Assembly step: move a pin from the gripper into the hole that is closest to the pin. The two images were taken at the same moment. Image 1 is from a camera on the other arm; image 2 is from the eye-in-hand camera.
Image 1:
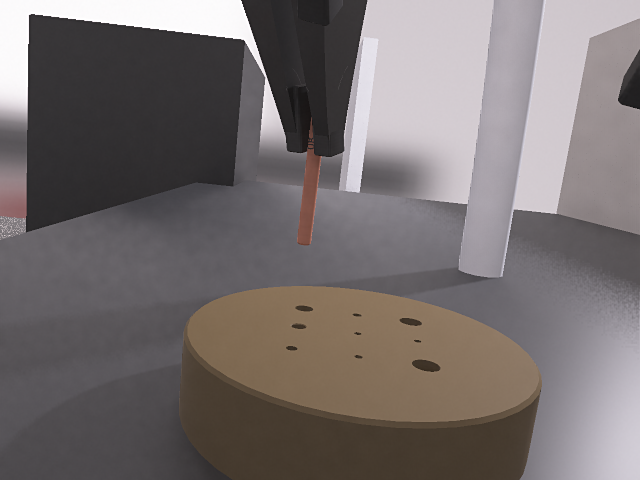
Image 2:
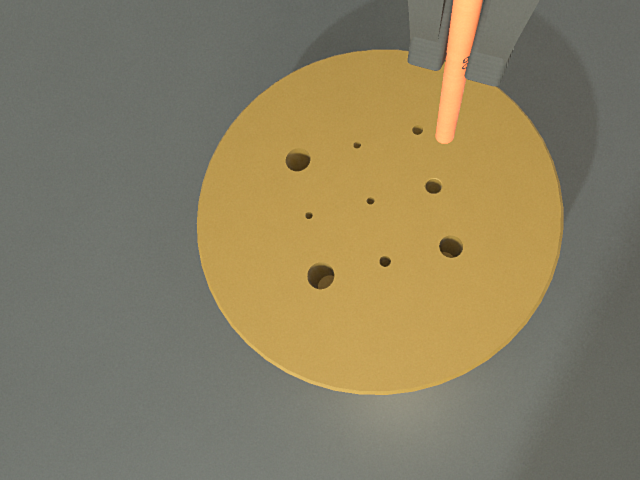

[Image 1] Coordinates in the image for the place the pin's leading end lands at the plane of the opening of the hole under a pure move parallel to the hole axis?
[294, 327]
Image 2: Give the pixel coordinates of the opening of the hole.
[433, 185]
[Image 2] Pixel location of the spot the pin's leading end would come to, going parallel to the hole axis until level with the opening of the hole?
[435, 180]
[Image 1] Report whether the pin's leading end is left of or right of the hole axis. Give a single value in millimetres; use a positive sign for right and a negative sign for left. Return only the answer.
-1.5
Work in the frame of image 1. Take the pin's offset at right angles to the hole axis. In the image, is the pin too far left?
Yes
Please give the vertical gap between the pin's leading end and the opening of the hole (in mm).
35.3 mm
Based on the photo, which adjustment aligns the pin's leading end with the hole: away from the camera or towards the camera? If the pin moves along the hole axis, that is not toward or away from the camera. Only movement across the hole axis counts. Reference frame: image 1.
away
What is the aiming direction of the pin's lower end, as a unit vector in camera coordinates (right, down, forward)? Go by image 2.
[0.17, 0.27, 0.95]
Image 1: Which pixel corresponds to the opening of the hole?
[298, 326]
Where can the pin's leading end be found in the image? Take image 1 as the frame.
[303, 244]
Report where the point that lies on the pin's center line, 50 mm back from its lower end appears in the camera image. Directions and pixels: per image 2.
[463, 25]
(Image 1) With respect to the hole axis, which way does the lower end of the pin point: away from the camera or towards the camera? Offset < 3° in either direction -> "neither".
neither
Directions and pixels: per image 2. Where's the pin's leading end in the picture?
[444, 136]
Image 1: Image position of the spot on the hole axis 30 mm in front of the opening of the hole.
[306, 256]
